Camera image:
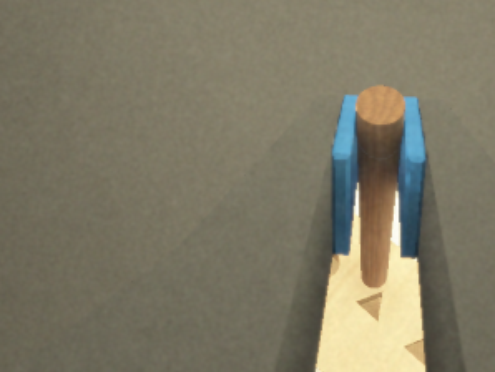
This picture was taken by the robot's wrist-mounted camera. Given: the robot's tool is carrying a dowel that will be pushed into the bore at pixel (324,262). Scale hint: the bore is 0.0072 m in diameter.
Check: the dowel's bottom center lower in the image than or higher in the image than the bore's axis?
lower

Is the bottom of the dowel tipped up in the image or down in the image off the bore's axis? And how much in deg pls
down, 5°

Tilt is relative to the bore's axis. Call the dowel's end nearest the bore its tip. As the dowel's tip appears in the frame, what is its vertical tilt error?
Tip tilted down

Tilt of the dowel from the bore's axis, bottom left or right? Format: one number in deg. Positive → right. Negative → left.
+2

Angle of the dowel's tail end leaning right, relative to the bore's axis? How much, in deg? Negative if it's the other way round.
-2

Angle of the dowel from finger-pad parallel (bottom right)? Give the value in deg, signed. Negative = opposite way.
0
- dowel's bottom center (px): (374, 274)
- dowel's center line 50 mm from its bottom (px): (378, 167)
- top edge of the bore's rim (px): (325, 247)

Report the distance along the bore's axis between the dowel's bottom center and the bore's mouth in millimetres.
Can't tell exactly when looking along the axis: roughly 0 to 6 mm. A side view would help.
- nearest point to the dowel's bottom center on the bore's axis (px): (324, 262)
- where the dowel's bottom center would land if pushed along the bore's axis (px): (374, 275)
